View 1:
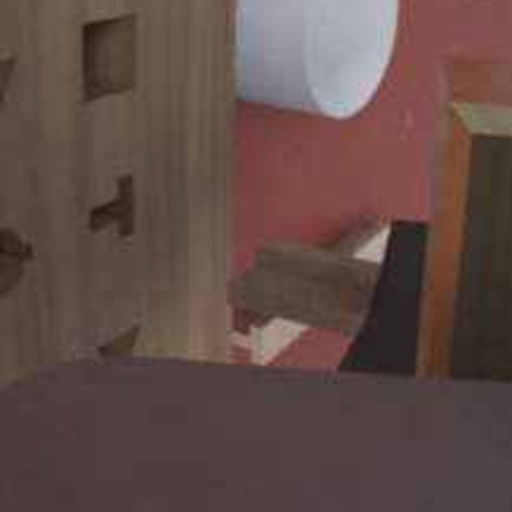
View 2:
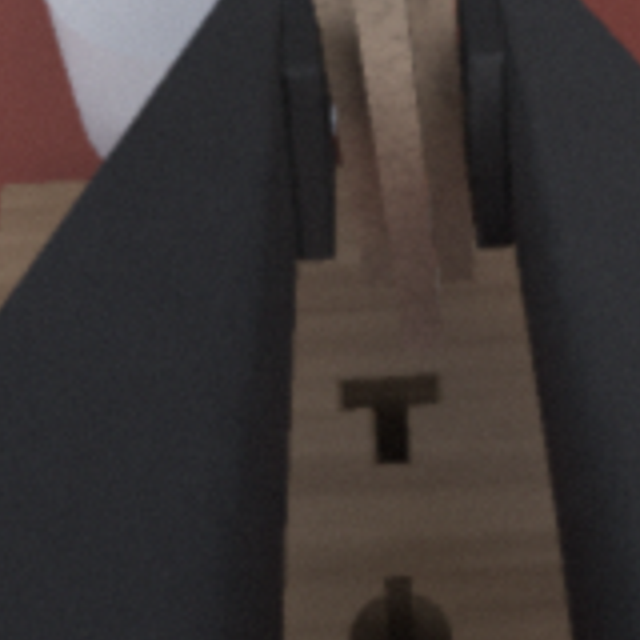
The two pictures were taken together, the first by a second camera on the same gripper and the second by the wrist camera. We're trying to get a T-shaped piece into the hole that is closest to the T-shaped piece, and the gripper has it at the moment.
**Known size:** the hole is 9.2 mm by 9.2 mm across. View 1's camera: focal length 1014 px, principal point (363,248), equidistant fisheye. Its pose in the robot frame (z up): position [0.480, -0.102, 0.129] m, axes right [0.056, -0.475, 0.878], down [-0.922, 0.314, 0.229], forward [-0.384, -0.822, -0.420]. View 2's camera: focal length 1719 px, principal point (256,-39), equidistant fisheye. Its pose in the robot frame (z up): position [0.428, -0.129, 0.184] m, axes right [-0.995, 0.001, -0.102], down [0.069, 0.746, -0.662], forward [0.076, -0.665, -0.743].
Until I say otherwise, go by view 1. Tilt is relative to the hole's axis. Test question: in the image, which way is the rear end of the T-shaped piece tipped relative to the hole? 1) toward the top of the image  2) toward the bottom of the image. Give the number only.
1
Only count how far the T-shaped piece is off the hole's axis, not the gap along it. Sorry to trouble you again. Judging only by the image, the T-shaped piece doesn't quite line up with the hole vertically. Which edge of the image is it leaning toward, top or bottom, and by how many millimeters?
Bottom, 3.6 mm
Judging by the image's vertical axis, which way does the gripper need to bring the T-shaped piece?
Up
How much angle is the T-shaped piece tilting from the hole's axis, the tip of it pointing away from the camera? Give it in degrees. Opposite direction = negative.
1
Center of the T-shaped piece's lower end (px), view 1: (248,280)
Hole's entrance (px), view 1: (113,213)
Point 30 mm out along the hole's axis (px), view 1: (297,264)
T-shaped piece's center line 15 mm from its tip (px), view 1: (352,307)
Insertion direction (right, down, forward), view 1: [-0.88, -0.23, 0.42]
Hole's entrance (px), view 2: (390,417)
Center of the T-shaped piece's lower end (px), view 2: (421,301)
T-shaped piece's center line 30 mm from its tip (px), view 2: (392,74)
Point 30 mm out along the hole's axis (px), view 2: (376,247)
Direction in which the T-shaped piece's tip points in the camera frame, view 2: [0.14, 0.66, 0.74]
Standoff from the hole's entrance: 23.8 mm
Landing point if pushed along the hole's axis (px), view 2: (427,430)
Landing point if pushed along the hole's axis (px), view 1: (107,238)
